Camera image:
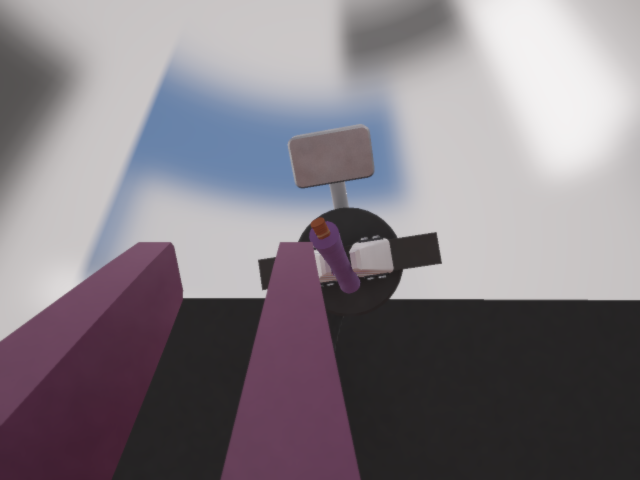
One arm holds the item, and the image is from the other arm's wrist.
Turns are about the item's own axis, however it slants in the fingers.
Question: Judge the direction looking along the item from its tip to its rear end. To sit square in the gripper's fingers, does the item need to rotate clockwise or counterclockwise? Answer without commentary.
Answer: clockwise
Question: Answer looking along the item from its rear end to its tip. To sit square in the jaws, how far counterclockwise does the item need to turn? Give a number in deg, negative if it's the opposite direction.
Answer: 17
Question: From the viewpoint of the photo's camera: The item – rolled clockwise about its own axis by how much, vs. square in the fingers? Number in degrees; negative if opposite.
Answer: -17
